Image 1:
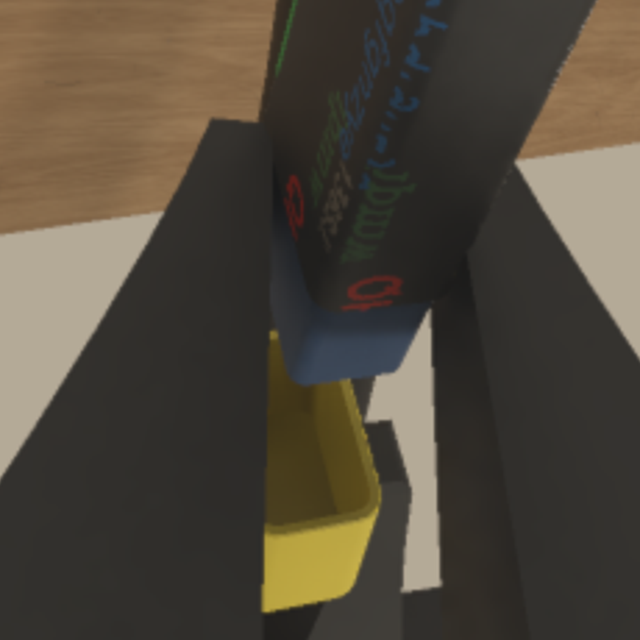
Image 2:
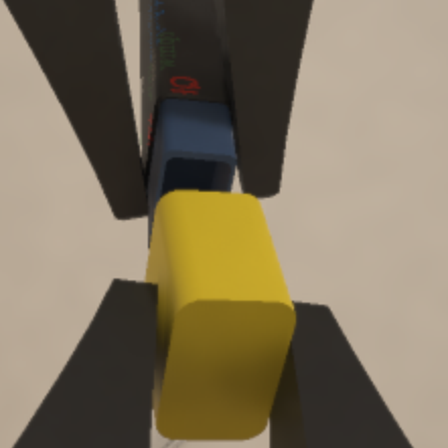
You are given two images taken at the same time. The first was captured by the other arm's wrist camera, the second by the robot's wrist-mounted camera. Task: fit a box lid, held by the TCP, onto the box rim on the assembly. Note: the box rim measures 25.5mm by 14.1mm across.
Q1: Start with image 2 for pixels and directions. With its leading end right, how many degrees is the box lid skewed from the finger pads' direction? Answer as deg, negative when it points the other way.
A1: -8

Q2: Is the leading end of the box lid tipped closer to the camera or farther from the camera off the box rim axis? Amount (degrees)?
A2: farther, 1°
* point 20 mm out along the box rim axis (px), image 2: [196, 274]

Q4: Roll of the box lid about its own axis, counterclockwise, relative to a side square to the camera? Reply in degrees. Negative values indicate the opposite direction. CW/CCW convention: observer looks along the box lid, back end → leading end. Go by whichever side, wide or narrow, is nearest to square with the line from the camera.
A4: -18
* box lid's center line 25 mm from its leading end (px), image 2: [221, 363]
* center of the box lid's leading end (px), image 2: [199, 261]
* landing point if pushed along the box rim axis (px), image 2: [192, 177]

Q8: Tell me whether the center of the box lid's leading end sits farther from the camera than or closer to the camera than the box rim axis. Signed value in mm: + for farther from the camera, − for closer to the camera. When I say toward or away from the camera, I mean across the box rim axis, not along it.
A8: -7.0

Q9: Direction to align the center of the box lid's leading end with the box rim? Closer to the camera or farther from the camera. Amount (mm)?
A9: farther, 7.0 mm
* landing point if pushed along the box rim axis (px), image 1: [330, 336]
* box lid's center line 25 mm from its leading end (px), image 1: [280, 501]
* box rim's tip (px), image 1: [323, 284]
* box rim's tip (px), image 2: [191, 207]
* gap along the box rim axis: 24.7 mm
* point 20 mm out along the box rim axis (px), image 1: [295, 360]
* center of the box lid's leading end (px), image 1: [295, 424]
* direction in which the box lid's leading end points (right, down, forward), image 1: [0.09, -0.61, -0.79]
